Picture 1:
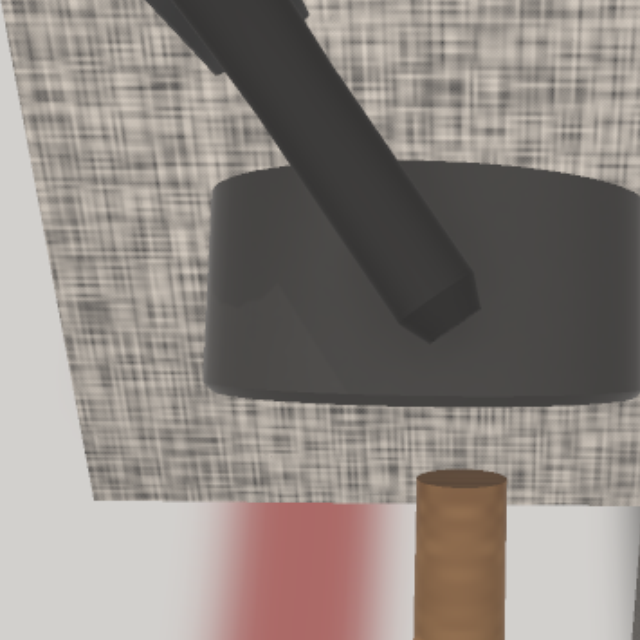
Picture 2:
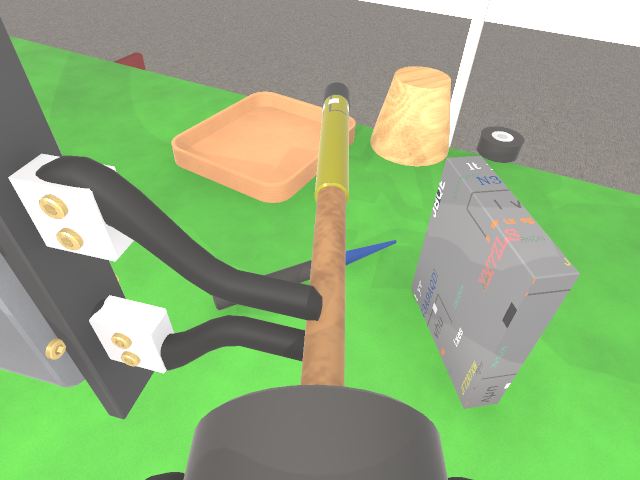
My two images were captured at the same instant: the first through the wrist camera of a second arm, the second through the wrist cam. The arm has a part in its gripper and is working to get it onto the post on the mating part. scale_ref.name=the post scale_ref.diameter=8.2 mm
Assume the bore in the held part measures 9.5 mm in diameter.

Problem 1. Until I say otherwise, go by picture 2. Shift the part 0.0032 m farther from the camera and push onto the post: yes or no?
No. Tilt the part's back end 2 deg left, pivoting on its leading end. Then make that move, and slide it straight on.
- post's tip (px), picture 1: (461, 478)
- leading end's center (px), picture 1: (427, 390)
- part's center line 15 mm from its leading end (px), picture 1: (431, 226)
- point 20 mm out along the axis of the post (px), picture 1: (466, 257)
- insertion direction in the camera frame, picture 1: [-0.02, 1.00, -0.05]
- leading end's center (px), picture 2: (316, 443)
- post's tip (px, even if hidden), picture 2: (321, 406)
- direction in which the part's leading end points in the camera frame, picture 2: [0.01, -0.68, 0.74]
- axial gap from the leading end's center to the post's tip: 0.0079 m
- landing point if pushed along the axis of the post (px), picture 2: (319, 397)
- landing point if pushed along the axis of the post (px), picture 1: (425, 478)

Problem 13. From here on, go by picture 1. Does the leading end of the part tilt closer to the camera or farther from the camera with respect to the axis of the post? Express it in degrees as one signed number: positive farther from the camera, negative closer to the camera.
-2
